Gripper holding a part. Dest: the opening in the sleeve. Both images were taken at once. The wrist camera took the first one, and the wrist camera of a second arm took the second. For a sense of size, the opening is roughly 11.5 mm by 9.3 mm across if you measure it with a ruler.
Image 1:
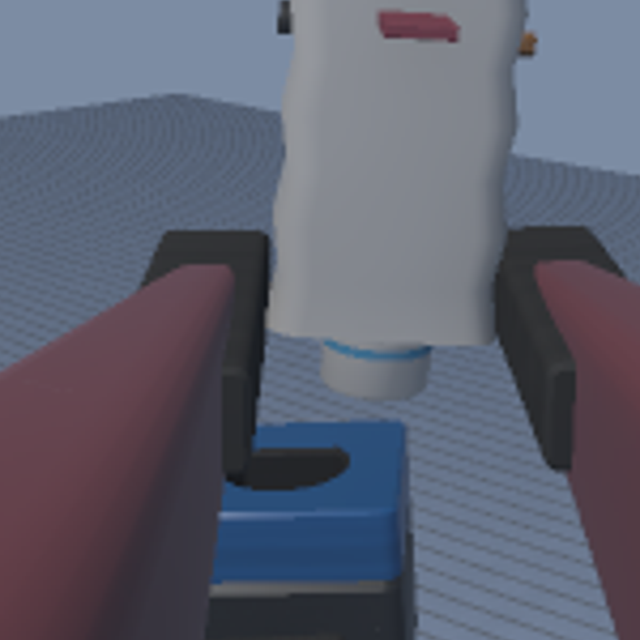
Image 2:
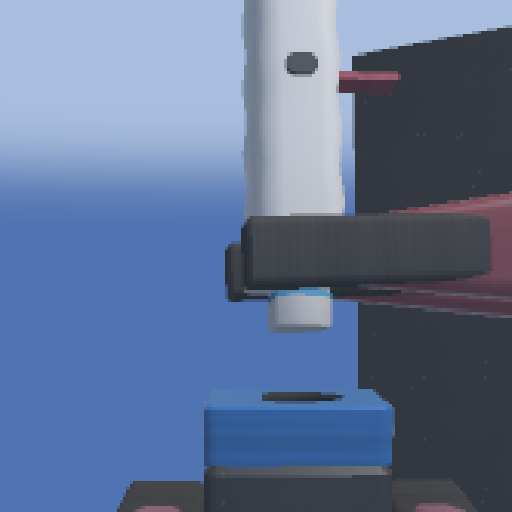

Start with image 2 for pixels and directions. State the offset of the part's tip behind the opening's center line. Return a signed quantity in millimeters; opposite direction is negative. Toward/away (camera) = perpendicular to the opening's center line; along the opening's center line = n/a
9.0

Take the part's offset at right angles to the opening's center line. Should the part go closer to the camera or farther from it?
Closer
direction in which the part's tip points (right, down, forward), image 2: [0.01, 0.98, -0.19]

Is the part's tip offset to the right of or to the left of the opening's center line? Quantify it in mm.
left, 0.2 mm
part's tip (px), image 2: (293, 329)
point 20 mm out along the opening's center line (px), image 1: (268, 265)
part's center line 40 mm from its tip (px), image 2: (288, 46)
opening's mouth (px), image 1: (284, 464)

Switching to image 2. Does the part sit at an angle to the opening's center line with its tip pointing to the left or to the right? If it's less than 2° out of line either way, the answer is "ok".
ok
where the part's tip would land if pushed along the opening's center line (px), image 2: (293, 389)
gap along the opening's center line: 8.2 mm
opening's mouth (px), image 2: (295, 396)

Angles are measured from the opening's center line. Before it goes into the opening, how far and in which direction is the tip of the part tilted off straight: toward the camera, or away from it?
8° toward the camera

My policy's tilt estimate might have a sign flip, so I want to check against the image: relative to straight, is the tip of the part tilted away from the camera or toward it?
The tip is tilted toward the camera.
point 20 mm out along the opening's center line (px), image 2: (295, 238)
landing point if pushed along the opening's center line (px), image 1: (378, 462)
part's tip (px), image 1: (373, 382)
